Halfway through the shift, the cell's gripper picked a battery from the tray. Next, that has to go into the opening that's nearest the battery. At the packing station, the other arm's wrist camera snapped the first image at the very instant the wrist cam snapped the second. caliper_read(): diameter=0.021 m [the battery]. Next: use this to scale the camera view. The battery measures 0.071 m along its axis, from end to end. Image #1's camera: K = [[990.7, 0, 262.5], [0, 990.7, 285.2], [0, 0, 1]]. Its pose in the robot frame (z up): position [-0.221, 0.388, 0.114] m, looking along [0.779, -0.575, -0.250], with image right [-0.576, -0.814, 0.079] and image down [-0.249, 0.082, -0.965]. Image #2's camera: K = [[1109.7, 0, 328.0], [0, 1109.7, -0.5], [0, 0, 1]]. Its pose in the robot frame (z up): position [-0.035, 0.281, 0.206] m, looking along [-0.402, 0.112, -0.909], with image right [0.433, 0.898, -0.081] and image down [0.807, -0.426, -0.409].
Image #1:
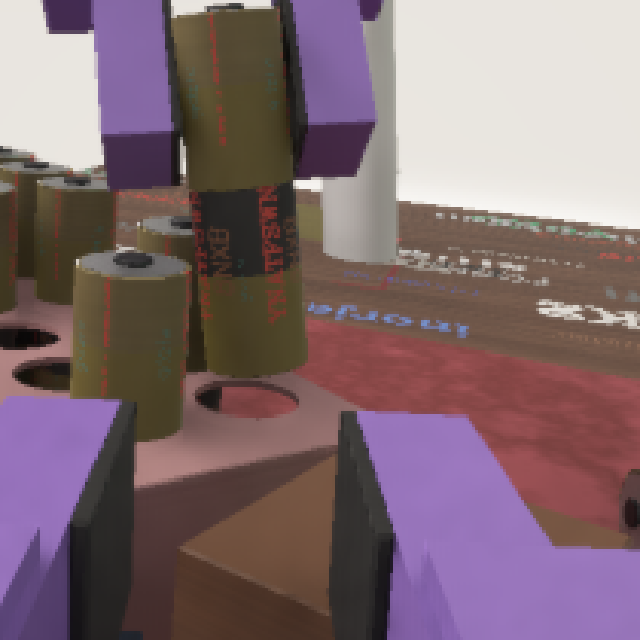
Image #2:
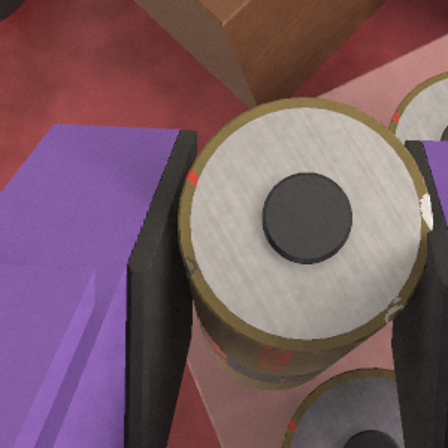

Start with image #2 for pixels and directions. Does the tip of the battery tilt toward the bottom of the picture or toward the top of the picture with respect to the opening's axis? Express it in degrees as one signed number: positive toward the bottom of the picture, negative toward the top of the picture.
-3

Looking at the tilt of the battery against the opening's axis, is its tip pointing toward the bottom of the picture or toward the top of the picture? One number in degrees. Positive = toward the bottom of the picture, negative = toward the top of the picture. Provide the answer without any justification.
-3

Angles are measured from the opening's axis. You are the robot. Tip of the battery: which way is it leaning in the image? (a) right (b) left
b

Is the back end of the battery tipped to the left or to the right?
right

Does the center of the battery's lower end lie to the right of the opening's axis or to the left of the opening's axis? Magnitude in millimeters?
left, 2.5 mm

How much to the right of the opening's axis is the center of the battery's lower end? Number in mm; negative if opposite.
-2.5

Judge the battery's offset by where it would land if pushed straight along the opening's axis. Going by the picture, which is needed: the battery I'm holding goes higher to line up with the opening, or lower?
higher
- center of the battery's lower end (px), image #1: [257, 362]
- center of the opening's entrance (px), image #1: [246, 397]
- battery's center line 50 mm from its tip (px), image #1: [234, 118]
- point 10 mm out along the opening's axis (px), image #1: [250, 351]
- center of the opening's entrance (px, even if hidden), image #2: [297, 288]
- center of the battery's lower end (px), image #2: [274, 311]
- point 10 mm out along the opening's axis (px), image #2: [289, 276]
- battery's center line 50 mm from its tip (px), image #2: [293, 256]
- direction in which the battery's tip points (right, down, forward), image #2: [-0.08, 0.37, 0.93]
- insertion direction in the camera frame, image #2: [0.08, 0.41, 0.91]
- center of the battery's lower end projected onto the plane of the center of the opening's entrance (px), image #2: [280, 317]
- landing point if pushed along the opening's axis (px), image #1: [255, 390]

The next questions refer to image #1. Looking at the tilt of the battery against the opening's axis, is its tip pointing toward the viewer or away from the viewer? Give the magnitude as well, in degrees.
toward, 1°

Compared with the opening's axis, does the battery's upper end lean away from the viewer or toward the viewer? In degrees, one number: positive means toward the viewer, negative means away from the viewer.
-1
